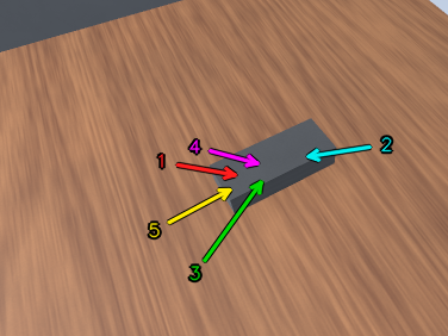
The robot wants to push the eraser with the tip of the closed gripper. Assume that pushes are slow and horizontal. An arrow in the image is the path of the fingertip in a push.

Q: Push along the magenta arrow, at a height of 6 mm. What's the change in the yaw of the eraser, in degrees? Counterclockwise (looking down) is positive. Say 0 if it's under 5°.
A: 24
